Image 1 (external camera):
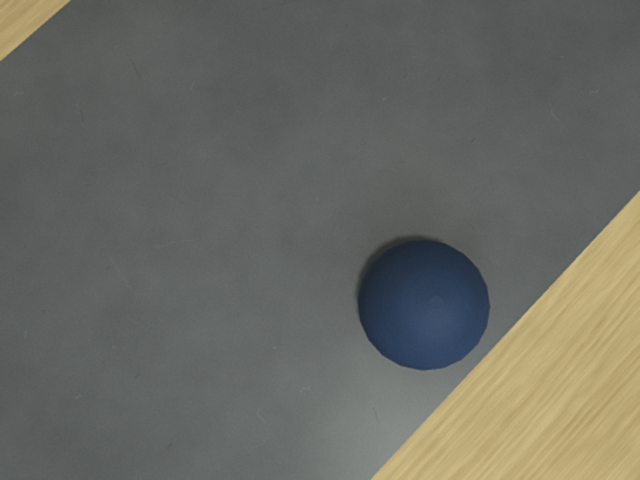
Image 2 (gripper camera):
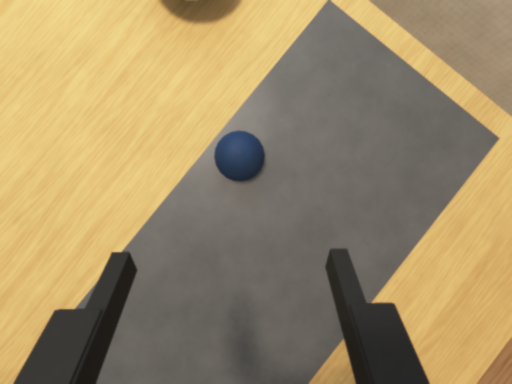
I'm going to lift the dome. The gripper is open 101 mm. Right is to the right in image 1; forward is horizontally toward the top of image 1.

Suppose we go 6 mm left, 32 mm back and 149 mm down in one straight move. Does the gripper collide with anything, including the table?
No
